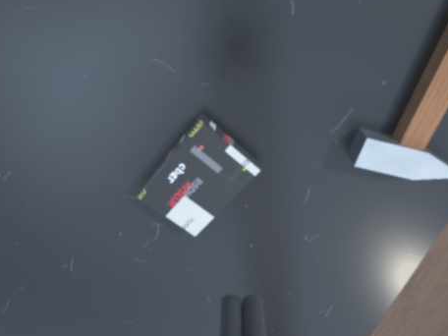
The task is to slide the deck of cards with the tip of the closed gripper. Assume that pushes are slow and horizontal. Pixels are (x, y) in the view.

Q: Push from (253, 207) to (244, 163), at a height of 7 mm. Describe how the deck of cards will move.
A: It slides, and turns counterclockwise by about 20° (seen from above).
